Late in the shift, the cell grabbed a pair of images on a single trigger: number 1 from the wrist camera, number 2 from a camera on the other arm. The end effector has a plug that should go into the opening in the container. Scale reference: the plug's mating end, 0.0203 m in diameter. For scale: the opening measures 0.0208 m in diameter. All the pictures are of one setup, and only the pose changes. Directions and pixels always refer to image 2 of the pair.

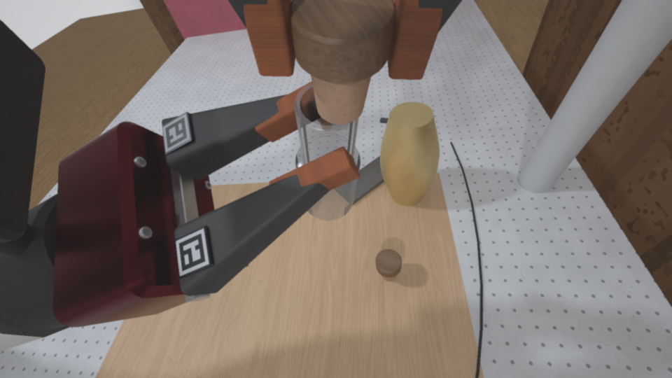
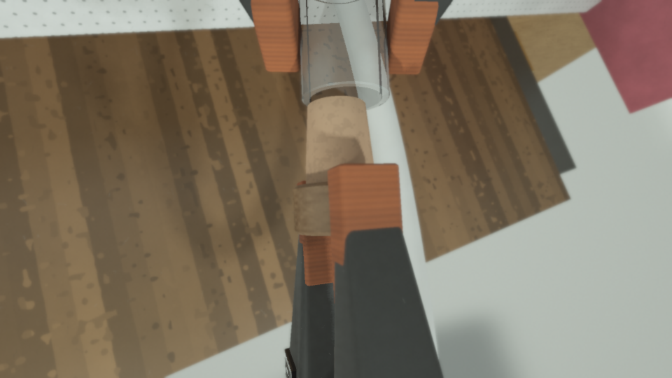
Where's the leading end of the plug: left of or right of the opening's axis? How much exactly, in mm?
left, 2.8 mm
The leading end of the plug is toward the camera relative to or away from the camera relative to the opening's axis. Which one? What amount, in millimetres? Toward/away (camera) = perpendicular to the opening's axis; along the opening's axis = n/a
away, 4.1 mm
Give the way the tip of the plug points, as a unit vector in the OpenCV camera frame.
[-0.05, -1.00, 0.05]
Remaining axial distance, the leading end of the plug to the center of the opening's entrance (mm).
0.3 mm

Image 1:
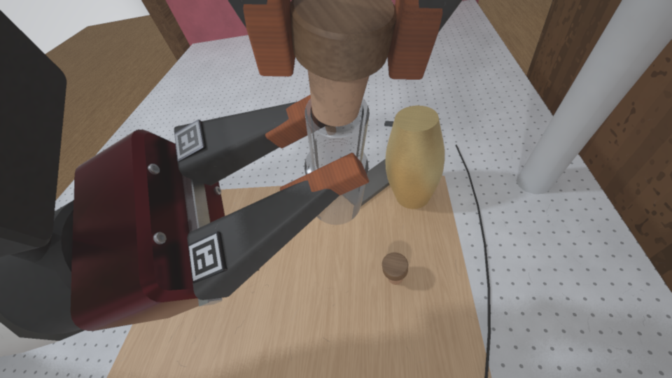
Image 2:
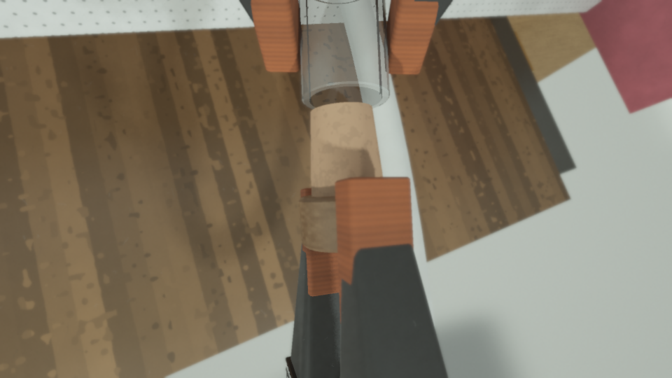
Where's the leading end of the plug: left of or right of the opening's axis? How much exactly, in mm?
left, 1.4 mm
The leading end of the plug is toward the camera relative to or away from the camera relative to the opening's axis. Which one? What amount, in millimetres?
toward, 1.1 mm
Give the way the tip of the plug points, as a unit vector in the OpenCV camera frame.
[-0.08, -1.00, -0.03]
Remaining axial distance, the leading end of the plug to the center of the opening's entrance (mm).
3.2 mm

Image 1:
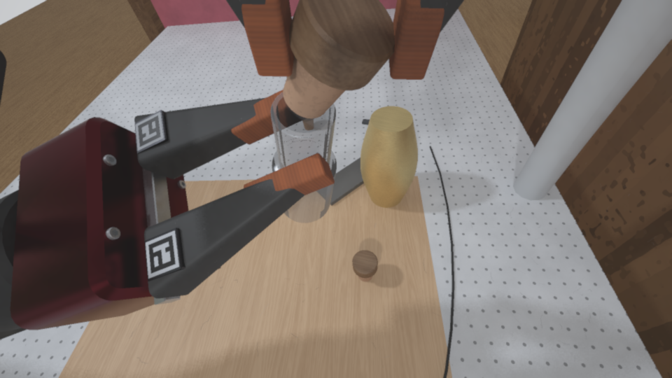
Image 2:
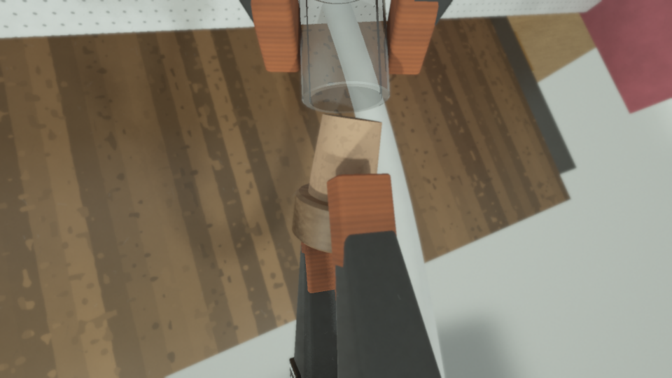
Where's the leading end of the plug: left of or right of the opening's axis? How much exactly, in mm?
right, 1.7 mm
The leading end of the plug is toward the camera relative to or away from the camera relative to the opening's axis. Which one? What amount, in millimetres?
away, 1.5 mm
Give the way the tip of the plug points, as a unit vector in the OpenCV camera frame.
[0.14, -0.95, -0.28]
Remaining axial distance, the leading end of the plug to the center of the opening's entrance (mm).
4.7 mm

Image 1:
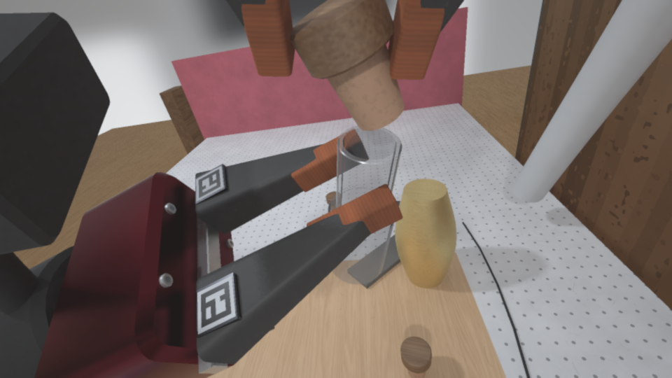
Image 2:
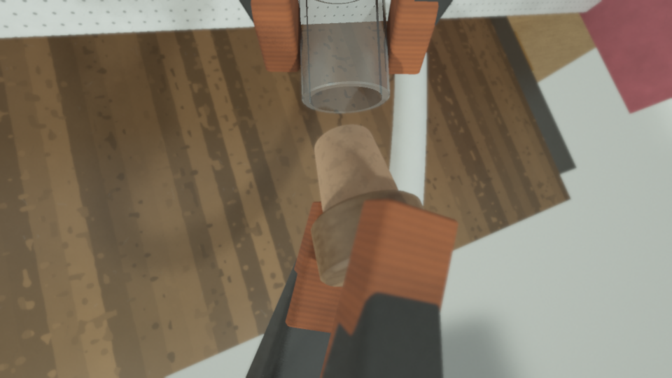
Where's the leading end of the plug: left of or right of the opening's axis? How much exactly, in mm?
left, 1.2 mm
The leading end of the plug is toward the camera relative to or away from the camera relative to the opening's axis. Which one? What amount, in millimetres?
away, 2.3 mm
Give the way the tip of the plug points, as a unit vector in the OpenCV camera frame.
[-0.22, -0.85, 0.48]
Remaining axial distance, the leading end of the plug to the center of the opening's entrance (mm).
12.4 mm

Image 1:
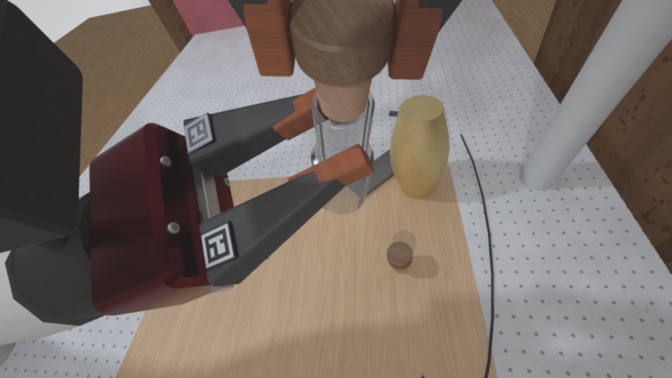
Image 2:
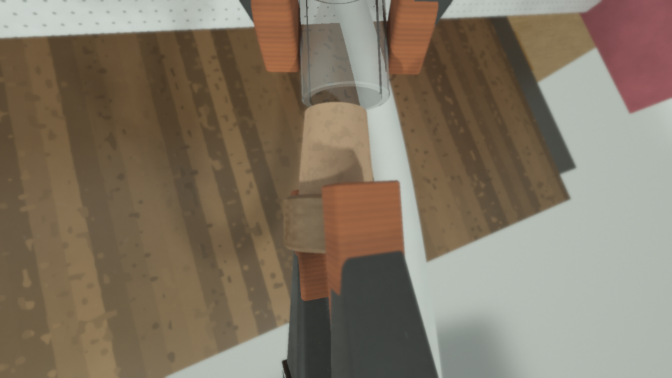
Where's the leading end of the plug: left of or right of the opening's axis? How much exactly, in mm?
left, 3.0 mm
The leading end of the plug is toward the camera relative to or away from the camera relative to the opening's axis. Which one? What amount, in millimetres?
toward, 1.1 mm
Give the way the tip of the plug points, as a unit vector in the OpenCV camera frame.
[0.00, -1.00, 0.08]
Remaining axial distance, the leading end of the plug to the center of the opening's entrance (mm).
4.0 mm
